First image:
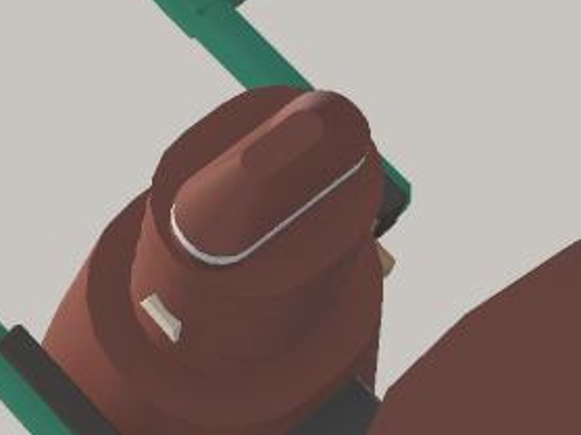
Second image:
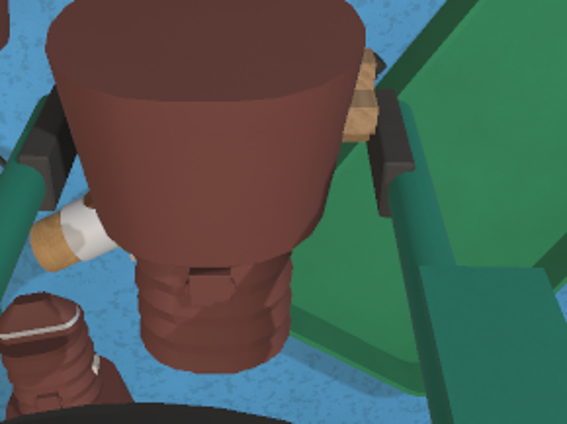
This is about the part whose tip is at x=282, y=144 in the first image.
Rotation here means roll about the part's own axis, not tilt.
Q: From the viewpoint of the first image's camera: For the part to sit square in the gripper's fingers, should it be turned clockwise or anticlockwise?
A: anticlockwise
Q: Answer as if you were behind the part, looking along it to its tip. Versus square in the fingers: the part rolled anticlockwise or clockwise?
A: anticlockwise
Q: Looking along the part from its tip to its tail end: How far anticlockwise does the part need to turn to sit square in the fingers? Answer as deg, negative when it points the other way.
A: 2
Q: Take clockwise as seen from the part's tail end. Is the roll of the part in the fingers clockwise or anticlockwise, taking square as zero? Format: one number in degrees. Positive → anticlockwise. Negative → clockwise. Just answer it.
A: 2
